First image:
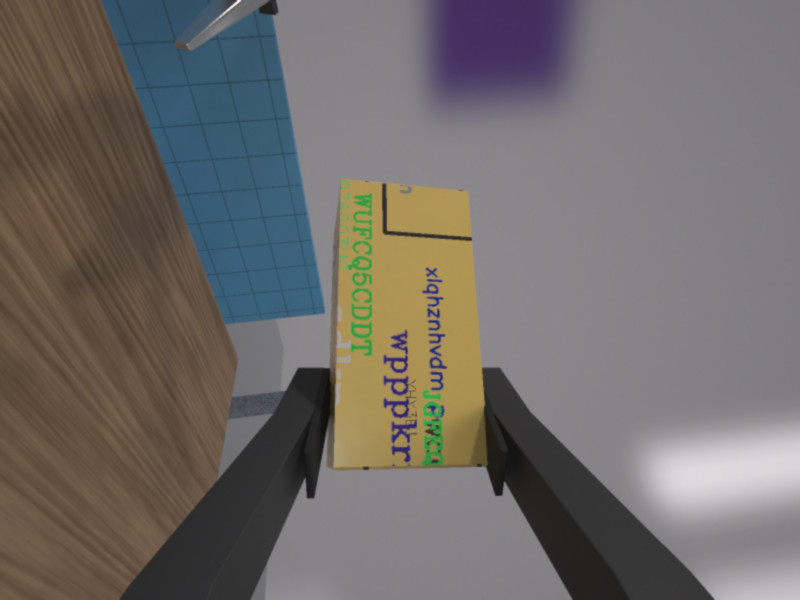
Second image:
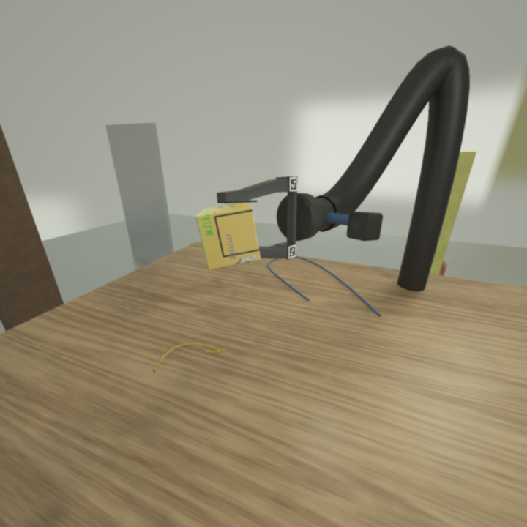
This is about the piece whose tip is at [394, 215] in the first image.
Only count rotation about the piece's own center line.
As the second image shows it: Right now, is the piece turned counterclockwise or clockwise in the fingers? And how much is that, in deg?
9 deg counterclockwise
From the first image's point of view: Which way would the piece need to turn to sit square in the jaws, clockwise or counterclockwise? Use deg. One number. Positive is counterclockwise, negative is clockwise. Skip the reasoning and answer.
+9
